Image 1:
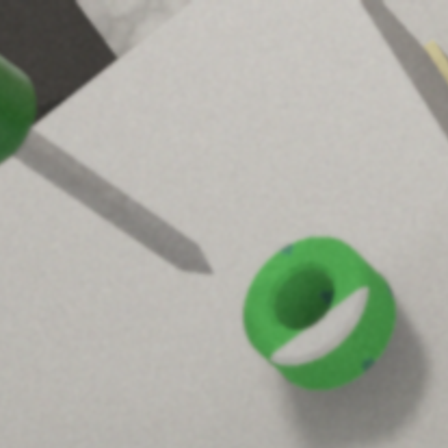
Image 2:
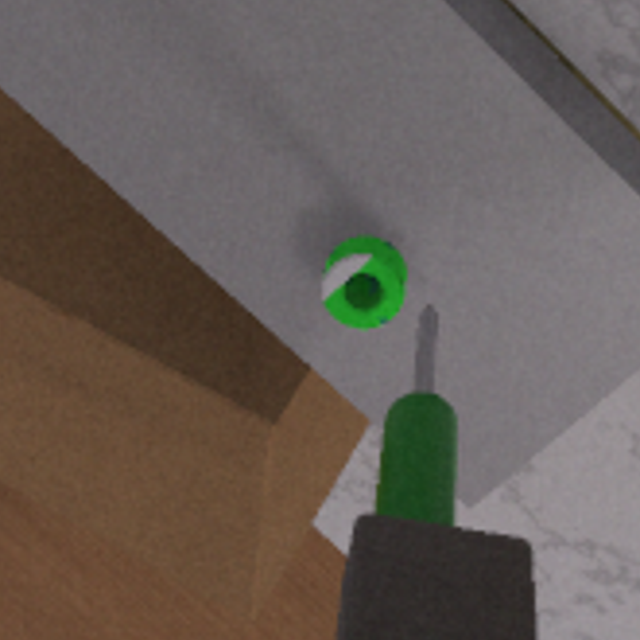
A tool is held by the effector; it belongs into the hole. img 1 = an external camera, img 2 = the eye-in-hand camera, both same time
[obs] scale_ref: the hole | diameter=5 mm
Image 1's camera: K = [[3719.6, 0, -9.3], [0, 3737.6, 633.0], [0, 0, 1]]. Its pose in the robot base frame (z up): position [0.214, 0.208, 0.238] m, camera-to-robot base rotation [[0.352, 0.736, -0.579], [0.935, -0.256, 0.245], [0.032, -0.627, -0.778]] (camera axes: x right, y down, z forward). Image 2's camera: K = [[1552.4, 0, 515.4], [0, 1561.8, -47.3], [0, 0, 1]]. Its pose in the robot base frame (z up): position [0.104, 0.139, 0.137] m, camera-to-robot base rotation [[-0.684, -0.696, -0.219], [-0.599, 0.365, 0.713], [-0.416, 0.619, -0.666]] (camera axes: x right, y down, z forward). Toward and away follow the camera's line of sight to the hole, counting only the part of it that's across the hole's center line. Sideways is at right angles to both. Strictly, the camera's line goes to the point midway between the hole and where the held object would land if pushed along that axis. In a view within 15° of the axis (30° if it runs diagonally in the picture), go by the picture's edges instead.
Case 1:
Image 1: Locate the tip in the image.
(212, 273)
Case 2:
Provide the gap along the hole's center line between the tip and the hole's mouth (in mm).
0 mm
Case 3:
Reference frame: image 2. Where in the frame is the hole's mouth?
(362, 293)
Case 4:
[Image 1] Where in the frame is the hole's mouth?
(302, 297)
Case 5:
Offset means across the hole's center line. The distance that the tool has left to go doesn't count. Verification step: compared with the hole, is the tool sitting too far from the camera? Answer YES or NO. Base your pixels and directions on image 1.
YES
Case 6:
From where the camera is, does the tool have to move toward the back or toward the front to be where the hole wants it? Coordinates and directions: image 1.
front
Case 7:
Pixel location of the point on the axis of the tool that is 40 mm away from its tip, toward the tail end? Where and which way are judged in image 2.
(417, 475)
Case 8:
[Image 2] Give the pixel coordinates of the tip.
(429, 305)
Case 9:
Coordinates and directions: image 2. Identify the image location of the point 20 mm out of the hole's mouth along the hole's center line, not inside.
(348, 382)
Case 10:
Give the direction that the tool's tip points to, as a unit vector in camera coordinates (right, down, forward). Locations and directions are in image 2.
[-0.03, -0.20, 0.98]
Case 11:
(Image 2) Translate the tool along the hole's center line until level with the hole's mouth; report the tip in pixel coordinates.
(429, 304)
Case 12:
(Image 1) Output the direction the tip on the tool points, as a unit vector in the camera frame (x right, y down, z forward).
[0.55, 0.27, 0.79]
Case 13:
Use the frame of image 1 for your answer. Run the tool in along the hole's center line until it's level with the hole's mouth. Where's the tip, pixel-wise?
(213, 274)
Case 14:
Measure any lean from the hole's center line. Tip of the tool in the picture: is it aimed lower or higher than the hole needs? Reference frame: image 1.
higher
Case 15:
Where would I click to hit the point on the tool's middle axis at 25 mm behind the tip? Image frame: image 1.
(29, 147)
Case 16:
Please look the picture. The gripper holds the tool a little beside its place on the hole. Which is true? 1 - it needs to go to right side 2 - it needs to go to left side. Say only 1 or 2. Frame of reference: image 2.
2
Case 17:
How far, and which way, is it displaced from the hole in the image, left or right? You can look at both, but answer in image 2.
8 mm right
